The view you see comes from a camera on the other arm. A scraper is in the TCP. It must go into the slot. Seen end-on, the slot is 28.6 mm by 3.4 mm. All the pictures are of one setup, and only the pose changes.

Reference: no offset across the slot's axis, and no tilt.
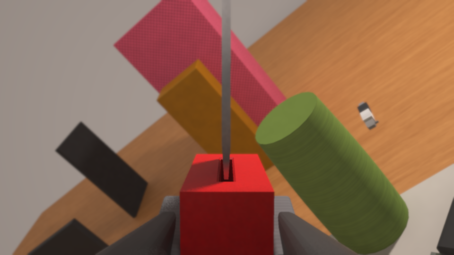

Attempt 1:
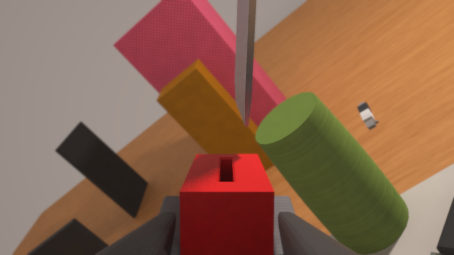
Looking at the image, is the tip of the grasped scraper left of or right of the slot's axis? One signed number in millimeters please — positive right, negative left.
4.4

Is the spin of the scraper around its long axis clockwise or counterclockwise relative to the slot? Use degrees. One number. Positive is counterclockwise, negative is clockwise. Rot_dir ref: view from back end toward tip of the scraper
5

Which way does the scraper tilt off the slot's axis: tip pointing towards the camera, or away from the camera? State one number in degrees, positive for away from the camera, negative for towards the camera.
15

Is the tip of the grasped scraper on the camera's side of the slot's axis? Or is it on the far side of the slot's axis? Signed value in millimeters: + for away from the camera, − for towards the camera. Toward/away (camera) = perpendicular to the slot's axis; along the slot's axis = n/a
29.0
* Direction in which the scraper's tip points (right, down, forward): [-0.02, 0.93, 0.36]

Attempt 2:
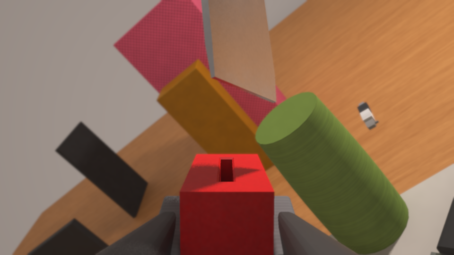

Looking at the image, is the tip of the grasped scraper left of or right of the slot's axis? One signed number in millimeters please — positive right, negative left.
5.3

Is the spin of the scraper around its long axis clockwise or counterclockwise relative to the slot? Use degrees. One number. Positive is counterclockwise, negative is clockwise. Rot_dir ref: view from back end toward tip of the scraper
-36

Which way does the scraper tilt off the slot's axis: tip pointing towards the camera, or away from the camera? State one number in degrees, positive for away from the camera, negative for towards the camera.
-21

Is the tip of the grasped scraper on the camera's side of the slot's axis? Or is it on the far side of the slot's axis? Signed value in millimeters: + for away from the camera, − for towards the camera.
-8.0
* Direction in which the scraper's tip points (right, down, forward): [0.10, 0.96, -0.25]

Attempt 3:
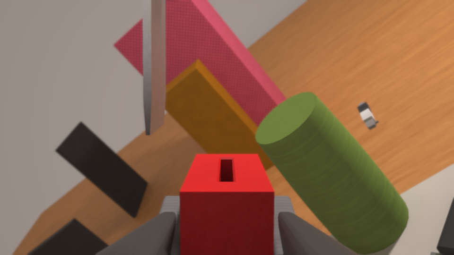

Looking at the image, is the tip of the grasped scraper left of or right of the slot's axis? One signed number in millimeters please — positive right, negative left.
-18.9

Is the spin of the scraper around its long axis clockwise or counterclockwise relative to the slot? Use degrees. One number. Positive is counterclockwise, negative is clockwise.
2

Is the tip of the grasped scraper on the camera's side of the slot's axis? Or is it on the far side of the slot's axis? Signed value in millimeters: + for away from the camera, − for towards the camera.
7.2
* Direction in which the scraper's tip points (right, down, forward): [-0.02, 0.99, 0.11]

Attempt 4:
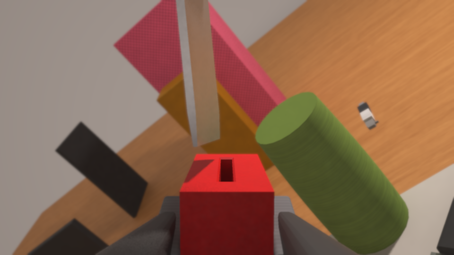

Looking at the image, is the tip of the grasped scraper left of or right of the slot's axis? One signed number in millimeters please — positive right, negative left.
-4.7

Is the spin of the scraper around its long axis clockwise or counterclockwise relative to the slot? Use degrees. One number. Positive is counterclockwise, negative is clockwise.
-10

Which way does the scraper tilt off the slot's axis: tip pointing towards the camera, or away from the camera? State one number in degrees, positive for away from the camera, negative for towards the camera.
-5
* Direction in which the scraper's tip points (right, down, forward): [0.10, 0.99, 0.02]

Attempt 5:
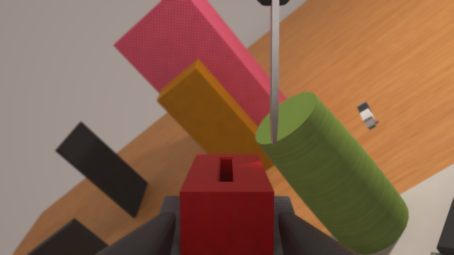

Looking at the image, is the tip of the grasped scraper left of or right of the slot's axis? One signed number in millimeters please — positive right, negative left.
13.9

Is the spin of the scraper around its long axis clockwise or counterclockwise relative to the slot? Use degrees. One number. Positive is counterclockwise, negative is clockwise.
-5

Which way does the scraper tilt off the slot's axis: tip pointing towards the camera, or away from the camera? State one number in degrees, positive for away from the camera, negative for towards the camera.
-4

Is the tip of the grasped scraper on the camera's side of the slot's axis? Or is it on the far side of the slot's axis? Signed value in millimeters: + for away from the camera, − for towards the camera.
27.7
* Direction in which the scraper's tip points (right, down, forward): [0.00, 1.00, 0.03]

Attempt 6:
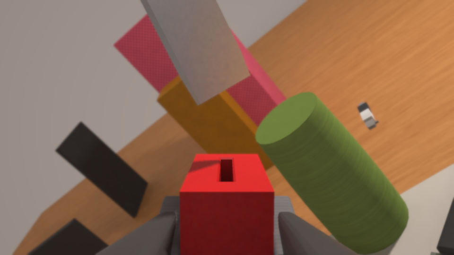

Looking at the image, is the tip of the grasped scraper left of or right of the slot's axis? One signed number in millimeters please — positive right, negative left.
0.0

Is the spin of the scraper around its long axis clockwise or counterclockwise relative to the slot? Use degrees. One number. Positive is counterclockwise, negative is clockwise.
-36

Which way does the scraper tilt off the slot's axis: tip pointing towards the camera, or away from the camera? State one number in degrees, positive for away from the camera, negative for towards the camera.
2

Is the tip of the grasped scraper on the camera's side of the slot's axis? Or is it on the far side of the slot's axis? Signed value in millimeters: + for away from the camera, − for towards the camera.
6.7
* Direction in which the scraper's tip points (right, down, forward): [0.45, 0.88, 0.13]

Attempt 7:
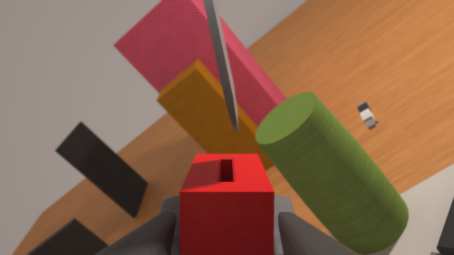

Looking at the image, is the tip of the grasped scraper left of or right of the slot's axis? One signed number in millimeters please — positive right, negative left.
2.5

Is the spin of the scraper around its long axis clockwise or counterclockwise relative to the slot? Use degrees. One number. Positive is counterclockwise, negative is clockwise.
-2

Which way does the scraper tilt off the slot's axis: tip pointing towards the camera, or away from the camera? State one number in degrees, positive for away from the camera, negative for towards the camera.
7

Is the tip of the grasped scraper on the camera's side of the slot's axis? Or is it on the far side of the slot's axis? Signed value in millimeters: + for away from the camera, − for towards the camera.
1.8
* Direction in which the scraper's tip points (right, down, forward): [0.21, 0.95, 0.22]
